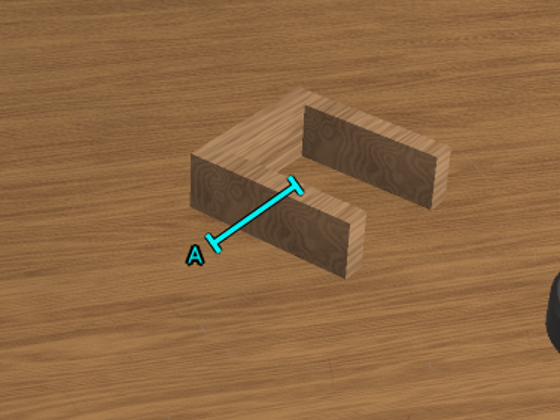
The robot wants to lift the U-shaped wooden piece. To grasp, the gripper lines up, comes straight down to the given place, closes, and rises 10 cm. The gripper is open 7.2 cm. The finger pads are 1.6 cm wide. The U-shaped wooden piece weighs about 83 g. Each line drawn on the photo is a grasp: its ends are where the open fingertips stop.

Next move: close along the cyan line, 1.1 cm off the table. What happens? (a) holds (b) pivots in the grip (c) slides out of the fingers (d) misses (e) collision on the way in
a
